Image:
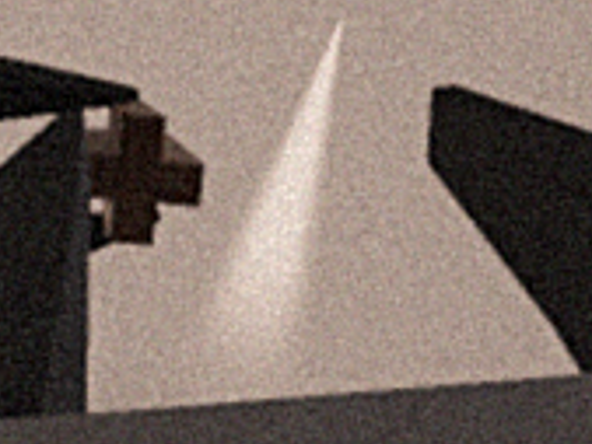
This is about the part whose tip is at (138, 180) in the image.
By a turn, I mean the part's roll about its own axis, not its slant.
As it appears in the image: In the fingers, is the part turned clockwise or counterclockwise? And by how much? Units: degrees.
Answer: Clockwise, 16 degrees

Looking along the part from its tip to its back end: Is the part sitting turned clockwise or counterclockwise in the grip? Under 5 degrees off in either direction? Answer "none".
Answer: Clockwise

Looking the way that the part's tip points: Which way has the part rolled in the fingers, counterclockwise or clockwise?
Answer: Counterclockwise

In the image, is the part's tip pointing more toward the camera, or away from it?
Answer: Toward

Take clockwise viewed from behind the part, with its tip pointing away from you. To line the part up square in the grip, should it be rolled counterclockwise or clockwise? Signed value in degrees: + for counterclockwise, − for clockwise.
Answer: -16
